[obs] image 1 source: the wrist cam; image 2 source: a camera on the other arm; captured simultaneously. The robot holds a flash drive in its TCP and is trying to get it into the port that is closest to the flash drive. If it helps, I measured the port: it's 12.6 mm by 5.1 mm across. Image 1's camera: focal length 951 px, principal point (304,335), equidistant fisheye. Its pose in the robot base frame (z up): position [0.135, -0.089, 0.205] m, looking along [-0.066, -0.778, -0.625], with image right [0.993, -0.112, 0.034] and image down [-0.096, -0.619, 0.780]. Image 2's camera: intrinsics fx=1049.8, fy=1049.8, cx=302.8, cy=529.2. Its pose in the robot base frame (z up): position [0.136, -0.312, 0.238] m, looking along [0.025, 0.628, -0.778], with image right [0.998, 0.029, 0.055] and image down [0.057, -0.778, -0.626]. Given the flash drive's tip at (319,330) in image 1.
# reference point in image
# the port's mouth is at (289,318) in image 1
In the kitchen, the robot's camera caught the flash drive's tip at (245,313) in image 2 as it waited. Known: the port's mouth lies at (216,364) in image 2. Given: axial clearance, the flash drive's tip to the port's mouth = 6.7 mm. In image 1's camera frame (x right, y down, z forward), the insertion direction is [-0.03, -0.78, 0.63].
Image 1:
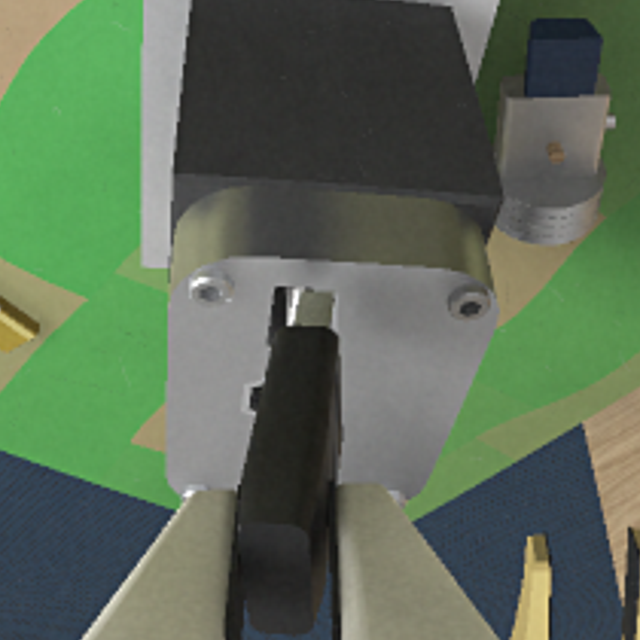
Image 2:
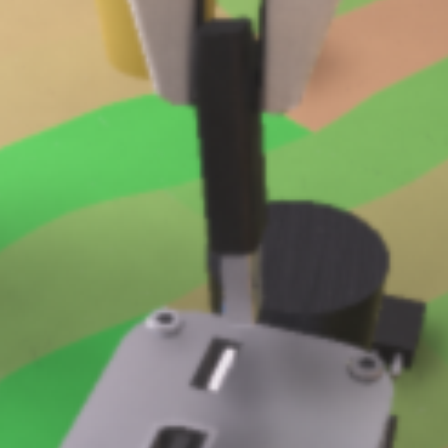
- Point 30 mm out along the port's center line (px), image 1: (295,518)
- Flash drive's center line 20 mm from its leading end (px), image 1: (302,433)
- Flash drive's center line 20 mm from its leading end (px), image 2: (235,184)
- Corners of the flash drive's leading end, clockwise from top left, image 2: (236,299), (263,299), (254,327), (225,327)
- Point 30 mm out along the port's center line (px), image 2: (214,201)
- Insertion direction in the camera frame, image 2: [-0.06, 0.63, 0.78]
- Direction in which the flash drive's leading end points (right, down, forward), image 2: [0.04, 0.84, 0.54]
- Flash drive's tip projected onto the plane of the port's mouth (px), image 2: (244,345)
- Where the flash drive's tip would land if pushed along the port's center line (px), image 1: (316,290)
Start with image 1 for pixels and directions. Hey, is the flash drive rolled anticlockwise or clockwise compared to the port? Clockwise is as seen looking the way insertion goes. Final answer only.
Anticlockwise
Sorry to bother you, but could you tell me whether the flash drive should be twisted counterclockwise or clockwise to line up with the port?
Clockwise
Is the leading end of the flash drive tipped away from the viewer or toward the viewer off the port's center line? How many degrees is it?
18 deg away
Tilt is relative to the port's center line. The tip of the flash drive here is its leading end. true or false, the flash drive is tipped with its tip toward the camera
false
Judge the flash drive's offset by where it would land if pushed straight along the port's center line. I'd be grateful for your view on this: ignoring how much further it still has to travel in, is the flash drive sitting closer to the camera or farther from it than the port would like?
closer
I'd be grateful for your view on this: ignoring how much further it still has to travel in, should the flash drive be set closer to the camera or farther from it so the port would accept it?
farther
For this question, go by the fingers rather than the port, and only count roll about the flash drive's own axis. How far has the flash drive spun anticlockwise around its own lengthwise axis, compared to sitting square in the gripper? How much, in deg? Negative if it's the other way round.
-1
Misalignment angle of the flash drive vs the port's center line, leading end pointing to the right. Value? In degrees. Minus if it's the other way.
7
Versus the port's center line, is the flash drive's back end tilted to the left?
Yes
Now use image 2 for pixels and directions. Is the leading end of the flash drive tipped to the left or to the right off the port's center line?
Right
